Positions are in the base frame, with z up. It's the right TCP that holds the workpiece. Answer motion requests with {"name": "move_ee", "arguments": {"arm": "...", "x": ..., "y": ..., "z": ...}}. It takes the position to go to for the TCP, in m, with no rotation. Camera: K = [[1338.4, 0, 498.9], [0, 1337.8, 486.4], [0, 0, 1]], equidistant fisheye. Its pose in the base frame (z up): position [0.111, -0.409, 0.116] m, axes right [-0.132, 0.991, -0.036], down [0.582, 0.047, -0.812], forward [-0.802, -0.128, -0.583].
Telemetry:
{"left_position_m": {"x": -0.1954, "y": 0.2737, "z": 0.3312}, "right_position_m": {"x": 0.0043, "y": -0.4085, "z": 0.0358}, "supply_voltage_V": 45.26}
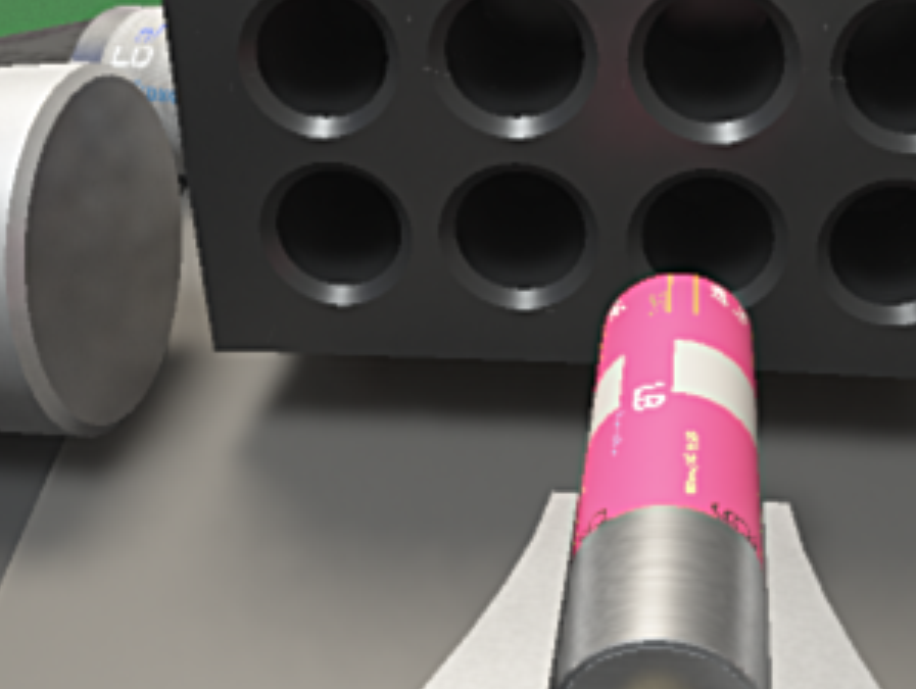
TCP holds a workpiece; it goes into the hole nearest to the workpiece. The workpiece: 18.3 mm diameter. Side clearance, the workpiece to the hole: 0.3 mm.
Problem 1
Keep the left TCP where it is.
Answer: {"name": "move_ee", "arguments": {"arm": "left", "x": -0.1954, "y": 0.2737, "z": 0.3312}}
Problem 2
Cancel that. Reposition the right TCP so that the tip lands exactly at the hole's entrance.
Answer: {"name": "move_ee", "arguments": {"arm": "right", "x": -0.0226, "y": -0.4048, "z": 0.0364}}
